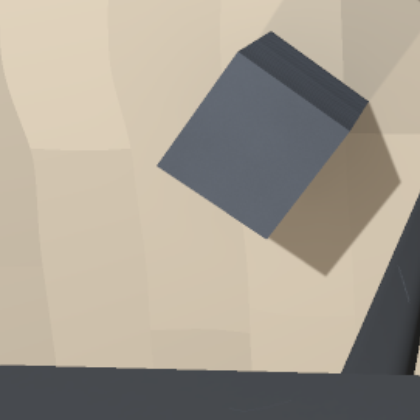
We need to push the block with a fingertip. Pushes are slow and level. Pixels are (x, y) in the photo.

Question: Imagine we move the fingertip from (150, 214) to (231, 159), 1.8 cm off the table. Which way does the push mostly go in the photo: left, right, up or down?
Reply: right

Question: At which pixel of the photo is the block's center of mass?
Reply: (268, 131)

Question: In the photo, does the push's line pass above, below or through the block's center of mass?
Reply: Through it

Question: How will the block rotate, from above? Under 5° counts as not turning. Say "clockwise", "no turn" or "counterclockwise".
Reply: no turn
